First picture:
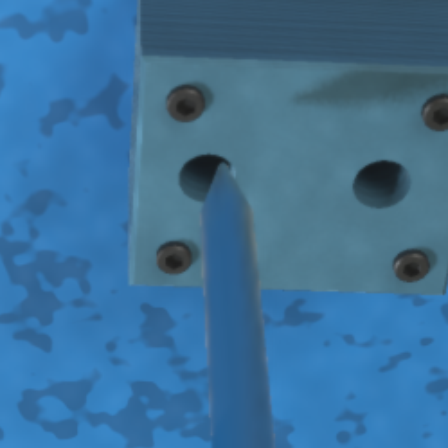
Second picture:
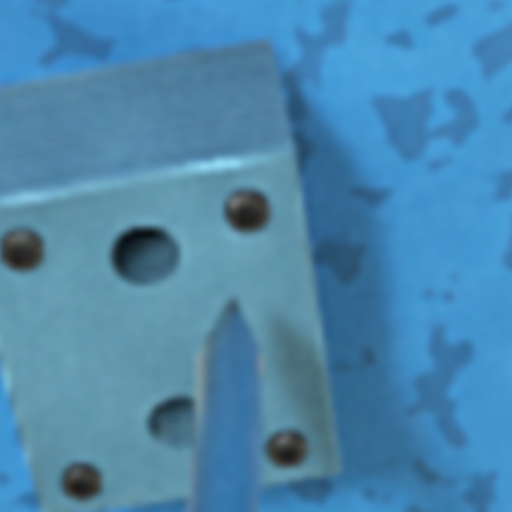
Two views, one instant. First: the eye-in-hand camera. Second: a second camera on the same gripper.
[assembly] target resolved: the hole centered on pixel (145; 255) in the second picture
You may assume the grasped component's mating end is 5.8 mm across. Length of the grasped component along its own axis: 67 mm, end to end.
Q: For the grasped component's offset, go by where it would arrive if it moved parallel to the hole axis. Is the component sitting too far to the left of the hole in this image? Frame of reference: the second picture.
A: No
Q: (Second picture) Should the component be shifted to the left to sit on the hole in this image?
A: Yes
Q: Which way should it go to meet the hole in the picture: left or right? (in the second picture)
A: Left
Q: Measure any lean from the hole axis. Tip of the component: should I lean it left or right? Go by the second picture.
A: Left.
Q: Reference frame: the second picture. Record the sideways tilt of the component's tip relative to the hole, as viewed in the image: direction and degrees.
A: Right, 6°
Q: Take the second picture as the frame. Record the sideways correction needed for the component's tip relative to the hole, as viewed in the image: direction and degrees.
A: Left, 6°
